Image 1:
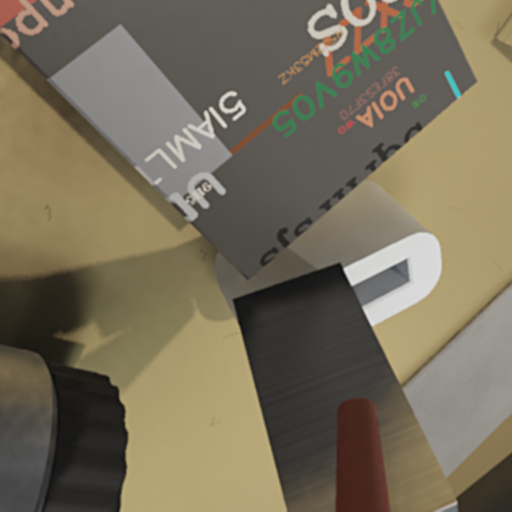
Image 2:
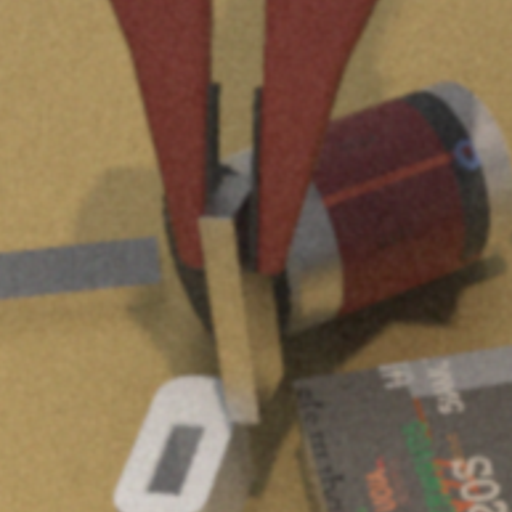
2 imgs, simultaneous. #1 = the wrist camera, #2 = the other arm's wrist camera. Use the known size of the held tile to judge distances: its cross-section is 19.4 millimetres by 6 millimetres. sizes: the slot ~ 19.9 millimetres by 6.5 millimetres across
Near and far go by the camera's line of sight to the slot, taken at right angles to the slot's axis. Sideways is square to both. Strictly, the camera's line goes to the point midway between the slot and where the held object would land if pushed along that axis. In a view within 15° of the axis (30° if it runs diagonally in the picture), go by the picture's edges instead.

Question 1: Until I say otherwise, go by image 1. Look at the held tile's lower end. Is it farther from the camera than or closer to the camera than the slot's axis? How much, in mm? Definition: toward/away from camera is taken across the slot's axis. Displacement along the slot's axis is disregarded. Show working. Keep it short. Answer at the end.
Image 1: tip at x=289, y=291, slot at x=367, y=293
Image 2: tip at x=256, y=397, slot at x=176, y=457
Let g be the gap along the axis, d the offset away from image 1's camera, and s the offset to the right in image 1
s ≈ -11.2 mm
In image 1 it looks -8.8 mm out along the axis: 0.77 g + 0.63 d + 0.04 s = -8.8
In image 2 it looks 17.6 mm across the axis (right is positive): -1.0 d - 0.07 s = 17.6
Solving: g = 2.9 mm, d = -16.8 mm
Final answer: 16.8 mm closer

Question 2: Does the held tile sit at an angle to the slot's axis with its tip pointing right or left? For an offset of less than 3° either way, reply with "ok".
right

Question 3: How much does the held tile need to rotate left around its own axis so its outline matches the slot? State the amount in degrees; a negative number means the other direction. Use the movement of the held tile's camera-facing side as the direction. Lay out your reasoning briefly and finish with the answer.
Across its tip, its midline runs from x=235, y=310 to x=341, y=273
Matched to the slot, that would run from x=235, y=310 to x=341, y=273
So it's rolled about 0°
Final answer: 0

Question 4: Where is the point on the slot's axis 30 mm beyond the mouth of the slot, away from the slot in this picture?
x=467, y=416

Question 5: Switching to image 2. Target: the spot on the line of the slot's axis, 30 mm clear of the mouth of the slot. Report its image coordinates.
x=152, y=330

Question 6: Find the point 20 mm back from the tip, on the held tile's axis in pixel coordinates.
x=244, y=304

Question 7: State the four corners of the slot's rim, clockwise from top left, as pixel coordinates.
x=173, y=422, x=205, y=424, x=179, y=494, x=145, y=490

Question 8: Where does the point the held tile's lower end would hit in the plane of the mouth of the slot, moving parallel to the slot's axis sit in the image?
x=257, y=409

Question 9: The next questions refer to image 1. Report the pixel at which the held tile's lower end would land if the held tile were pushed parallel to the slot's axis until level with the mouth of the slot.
x=282, y=281
